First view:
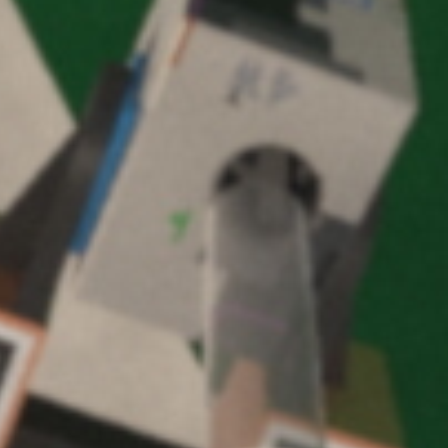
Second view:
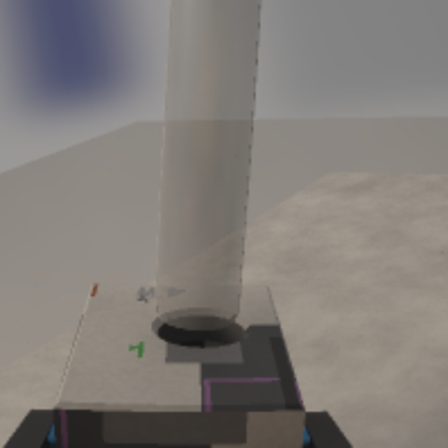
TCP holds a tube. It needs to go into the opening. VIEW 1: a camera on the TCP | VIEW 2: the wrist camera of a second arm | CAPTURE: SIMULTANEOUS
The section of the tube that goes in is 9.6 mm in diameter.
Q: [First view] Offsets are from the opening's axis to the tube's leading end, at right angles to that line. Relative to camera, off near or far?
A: Far
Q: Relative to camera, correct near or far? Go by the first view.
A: Near
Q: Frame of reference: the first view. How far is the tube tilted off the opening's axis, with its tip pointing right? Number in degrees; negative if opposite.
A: -3
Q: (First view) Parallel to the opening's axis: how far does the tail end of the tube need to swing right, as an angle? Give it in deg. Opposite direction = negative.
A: -3
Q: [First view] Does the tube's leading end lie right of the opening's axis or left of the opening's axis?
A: left
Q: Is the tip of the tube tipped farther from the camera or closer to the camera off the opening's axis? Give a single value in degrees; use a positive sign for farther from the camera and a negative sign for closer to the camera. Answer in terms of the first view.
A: 0
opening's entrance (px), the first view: (269, 197)
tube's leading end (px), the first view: (255, 220)
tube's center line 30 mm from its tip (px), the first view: (262, 408)
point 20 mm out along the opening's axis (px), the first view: (263, 310)
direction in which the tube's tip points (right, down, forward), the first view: [-0.03, -0.42, 0.91]
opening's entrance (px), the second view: (201, 326)
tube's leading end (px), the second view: (196, 315)
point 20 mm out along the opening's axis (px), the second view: (204, 158)
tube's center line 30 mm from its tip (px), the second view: (213, 48)
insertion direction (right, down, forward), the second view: [-0.01, 0.99, 0.16]
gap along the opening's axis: 2.1 mm
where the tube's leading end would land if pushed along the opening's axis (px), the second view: (196, 332)
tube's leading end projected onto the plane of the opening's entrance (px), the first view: (256, 209)
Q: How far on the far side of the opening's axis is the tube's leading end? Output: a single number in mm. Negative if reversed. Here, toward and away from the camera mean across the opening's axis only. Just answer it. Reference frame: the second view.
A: -1.8
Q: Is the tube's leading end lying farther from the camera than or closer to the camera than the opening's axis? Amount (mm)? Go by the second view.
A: closer, 1.8 mm
